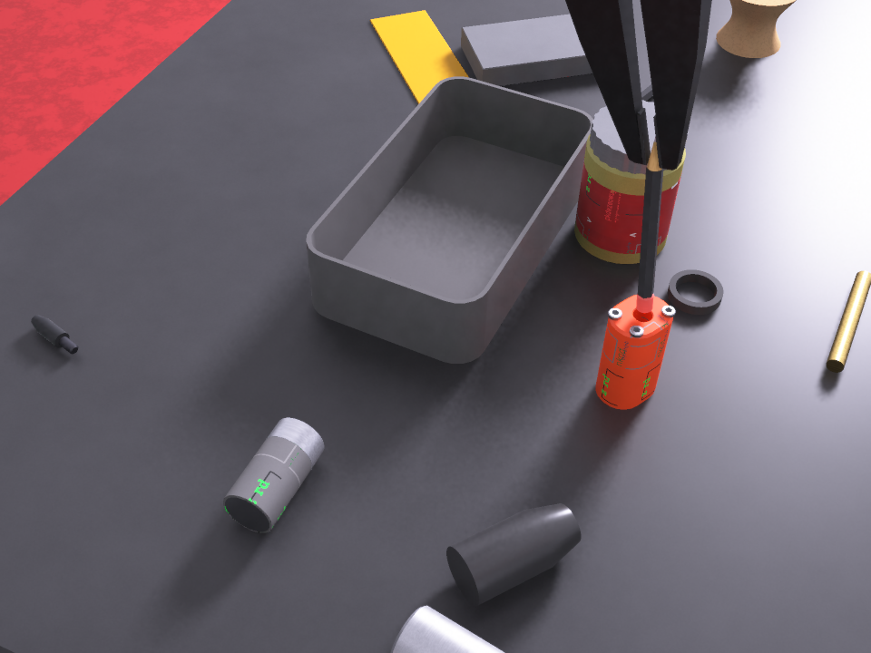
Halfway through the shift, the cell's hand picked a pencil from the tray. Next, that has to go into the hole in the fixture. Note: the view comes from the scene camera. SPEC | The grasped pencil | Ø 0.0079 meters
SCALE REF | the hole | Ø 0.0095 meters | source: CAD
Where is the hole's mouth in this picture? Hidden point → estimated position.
[642, 314]
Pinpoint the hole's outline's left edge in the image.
[633, 312]
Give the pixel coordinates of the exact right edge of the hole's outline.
[652, 316]
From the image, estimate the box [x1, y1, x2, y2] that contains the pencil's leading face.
[638, 305, 650, 313]
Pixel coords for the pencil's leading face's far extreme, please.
[645, 305]
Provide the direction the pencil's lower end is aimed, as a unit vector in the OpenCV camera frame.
[0.08, 0.73, 0.68]
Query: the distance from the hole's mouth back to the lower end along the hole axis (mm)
3.5 mm
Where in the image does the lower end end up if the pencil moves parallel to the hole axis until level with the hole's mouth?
[643, 314]
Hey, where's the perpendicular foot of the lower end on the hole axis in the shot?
[644, 309]
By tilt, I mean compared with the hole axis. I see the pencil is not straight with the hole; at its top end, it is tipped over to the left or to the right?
It is tipped to the left.
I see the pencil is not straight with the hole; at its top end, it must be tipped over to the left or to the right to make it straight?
It must be tipped to the right.
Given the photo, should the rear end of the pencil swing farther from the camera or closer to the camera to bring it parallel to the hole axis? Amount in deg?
closer, 2°
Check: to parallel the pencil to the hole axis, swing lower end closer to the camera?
no
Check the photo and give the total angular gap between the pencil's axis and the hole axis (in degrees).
6°
